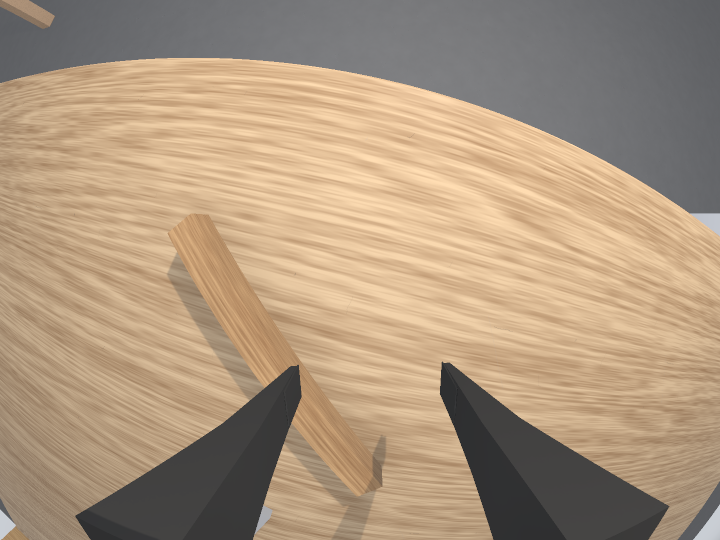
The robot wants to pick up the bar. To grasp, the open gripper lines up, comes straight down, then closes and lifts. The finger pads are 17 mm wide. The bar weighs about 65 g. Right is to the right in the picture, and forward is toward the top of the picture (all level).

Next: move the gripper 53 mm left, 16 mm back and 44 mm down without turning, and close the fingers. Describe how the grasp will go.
It's held firmly, and lifts cleanly.
